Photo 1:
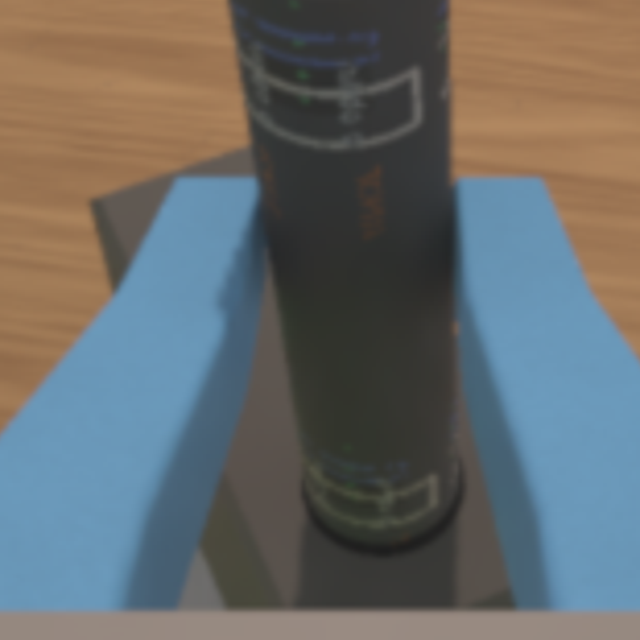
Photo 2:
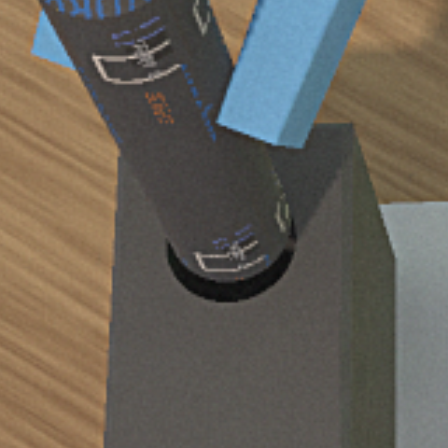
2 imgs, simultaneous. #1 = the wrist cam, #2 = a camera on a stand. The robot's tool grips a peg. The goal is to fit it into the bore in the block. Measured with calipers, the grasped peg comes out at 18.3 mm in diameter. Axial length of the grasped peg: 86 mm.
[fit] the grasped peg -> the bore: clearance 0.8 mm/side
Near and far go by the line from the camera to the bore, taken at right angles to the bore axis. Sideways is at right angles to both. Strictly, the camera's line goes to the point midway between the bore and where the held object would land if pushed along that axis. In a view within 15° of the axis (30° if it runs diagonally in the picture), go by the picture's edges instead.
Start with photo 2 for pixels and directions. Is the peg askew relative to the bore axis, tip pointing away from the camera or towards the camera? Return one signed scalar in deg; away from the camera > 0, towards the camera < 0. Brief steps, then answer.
If it were straight, the peg would be seen about 26° from end-on
It's seen about 25° from end-on
Its tail end leans 26 - 25 = 1° towards the camera, so its tip points away from the camera
Final answer: +1

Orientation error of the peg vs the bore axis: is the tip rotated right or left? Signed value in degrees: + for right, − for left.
0
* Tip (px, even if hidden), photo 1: (382, 482)
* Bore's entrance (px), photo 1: (383, 482)
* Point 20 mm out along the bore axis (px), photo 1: (379, 389)
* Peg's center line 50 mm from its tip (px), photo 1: (357, 207)
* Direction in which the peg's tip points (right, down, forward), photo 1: [0.04, 0.66, 0.75]
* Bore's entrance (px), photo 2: (231, 242)
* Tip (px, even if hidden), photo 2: (232, 230)
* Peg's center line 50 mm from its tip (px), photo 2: (164, 82)
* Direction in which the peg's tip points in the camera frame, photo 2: [-0.02, 0.33, 0.94]
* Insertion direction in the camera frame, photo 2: [0.00, 0.35, 0.94]
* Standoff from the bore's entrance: 2.0 mm
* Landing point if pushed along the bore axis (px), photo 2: (234, 235)
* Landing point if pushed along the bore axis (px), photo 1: (383, 491)

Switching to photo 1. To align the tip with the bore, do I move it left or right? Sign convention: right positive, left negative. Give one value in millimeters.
+0.1
